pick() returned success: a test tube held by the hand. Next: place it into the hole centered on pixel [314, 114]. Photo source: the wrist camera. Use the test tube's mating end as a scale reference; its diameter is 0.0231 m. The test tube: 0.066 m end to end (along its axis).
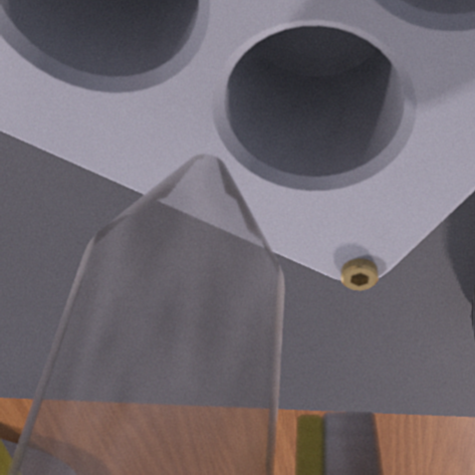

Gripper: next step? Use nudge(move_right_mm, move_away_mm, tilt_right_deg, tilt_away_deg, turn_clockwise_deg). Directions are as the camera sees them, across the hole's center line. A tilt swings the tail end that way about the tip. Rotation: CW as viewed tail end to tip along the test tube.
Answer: nudge(13.9, -6.5, 0, 1, 0)
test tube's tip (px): [206, 170]
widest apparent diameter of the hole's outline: 182 px
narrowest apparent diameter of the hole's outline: 151 px
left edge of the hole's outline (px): [223, 103]
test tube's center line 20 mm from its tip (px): [185, 278]
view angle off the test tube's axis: 39 deg
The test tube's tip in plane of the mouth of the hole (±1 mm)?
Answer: no
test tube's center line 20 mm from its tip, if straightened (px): [186, 280]
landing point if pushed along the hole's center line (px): [212, 140]
